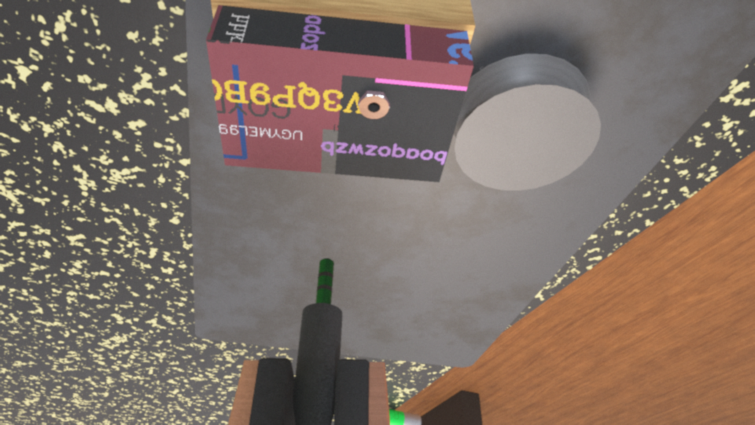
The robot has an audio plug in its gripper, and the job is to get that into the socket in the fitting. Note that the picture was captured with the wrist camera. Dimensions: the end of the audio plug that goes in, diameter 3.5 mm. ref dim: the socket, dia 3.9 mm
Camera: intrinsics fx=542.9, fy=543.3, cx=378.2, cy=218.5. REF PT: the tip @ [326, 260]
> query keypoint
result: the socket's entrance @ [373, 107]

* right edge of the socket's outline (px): [380, 107]
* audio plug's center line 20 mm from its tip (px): [320, 337]
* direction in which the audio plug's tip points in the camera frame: [0.01, -0.78, 0.63]
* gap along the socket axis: 57.8 mm
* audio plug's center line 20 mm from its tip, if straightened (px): [321, 337]
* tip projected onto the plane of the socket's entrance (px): [338, 104]
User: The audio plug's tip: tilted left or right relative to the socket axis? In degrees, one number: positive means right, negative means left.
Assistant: 0
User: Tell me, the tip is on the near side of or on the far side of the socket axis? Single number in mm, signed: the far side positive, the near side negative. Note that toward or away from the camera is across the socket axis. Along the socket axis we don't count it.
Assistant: -0.4
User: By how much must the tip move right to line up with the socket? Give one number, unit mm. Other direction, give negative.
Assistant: +10.8
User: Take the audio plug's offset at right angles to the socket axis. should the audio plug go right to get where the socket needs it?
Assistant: yes
